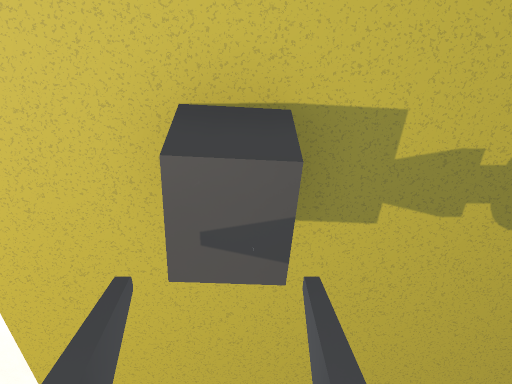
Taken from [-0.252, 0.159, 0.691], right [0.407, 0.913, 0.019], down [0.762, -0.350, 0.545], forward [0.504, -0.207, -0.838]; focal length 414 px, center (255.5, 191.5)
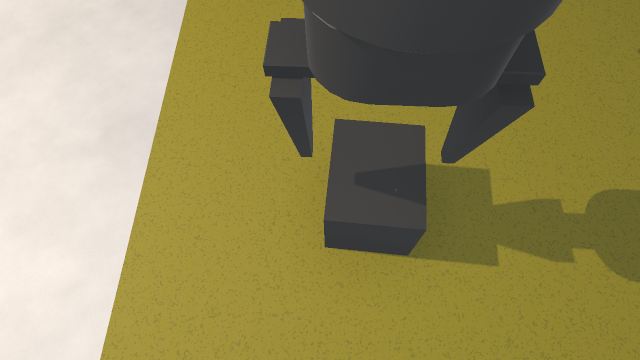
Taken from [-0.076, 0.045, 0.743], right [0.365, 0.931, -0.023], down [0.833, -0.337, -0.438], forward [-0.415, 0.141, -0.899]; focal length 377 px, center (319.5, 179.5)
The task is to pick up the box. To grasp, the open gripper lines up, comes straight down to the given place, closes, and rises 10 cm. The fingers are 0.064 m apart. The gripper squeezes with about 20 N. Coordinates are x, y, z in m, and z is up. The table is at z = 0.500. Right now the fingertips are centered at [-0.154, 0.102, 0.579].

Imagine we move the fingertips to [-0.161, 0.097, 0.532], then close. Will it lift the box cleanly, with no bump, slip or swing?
No

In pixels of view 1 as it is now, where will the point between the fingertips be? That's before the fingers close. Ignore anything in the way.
[206, 201]
